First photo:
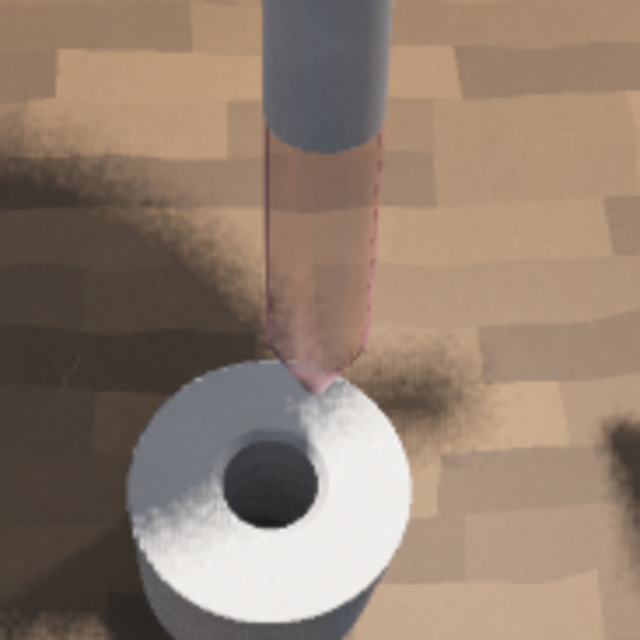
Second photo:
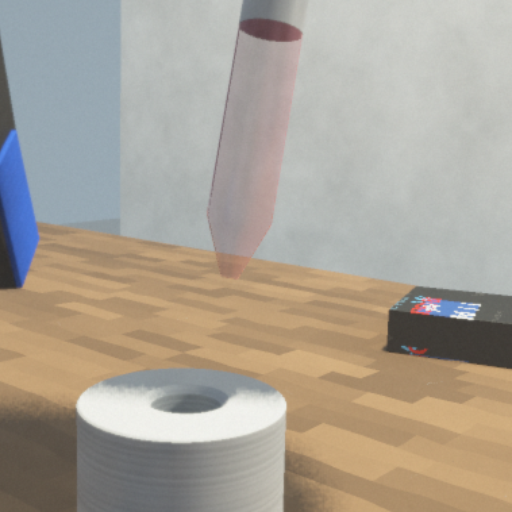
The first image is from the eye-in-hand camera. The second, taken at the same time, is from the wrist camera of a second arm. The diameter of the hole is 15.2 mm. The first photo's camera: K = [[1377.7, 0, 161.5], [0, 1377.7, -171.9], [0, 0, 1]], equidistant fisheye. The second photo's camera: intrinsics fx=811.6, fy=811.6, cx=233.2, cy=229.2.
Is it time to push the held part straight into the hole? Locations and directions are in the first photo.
Not yet. Swing the held part's rear end 4° right and 14° closer to the camera, pivoting on its leading end. Shift the held part 4.1 mm left and 7.7 mm closer to the camera. Then slide it straight in.
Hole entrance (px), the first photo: (270, 481)
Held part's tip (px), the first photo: (315, 384)
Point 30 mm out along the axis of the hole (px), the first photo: (279, 420)
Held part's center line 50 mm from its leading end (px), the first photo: (323, 135)
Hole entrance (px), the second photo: (186, 398)
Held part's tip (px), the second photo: (229, 278)
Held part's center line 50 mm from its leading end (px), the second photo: (267, 49)
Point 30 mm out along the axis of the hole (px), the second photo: (188, 259)
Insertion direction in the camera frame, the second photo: [-0.02, 0.99, 0.14]
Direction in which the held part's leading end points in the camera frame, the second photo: [-0.17, 0.98, -0.08]
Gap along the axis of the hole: 25.9 mm
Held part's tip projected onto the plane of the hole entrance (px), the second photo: (226, 396)
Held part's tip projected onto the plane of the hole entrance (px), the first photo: (304, 440)
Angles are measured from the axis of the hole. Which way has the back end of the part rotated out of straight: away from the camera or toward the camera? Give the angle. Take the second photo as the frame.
Away from the camera, 12°
